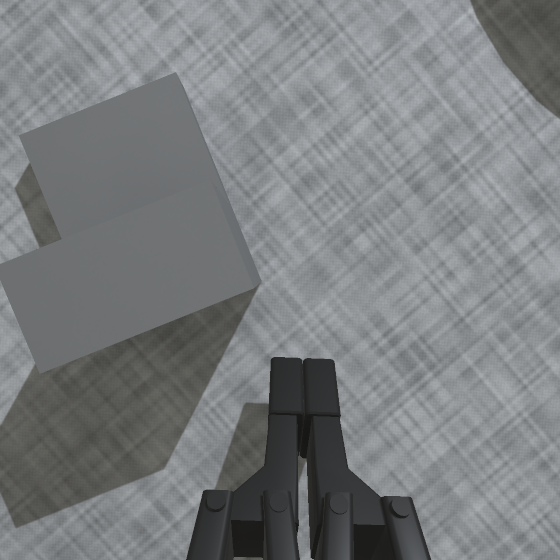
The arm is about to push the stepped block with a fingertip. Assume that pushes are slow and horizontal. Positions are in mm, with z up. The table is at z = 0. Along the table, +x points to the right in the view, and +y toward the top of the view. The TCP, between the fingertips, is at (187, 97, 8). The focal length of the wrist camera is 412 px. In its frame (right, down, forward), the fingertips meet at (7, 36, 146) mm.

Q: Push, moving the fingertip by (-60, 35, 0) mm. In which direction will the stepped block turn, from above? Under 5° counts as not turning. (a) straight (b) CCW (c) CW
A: c
